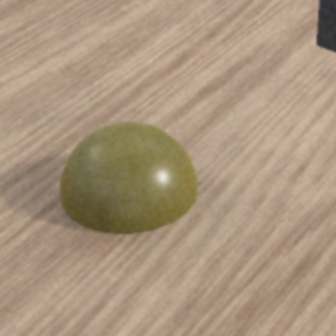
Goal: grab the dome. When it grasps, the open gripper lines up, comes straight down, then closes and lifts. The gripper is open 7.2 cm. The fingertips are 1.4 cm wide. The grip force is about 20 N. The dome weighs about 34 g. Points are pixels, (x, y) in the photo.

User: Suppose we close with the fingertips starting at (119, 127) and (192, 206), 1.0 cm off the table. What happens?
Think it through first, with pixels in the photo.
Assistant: Way in: clear.
The fingers overlap it by 2.0 cm from their tips.
Width at the pads: 5.4 cm
Once gripped, the pads press on it about 25° from head-on.
Weight: about 34 g
Center of mass: (127, 169), 1.3 cm horizontally from the middle of where it's gripped
The pads can hold that.
Answer: It's held firmly, and lifts cleanly.
